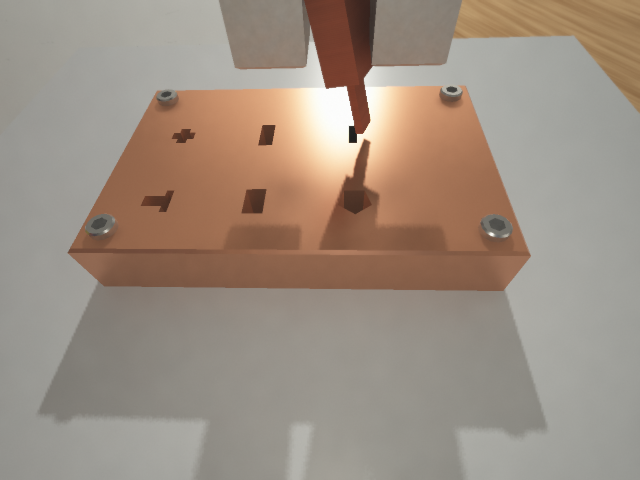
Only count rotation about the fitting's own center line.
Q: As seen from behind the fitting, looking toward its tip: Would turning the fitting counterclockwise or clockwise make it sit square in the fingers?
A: counterclockwise
